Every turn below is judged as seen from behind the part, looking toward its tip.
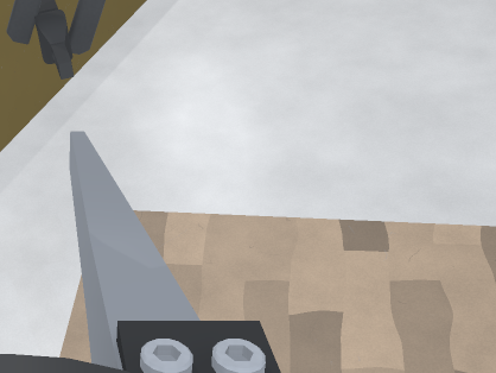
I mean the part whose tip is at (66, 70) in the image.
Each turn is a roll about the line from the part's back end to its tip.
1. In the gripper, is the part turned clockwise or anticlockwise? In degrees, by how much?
clockwise, 26 degrees

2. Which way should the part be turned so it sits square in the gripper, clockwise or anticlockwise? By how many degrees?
anticlockwise, 26 degrees
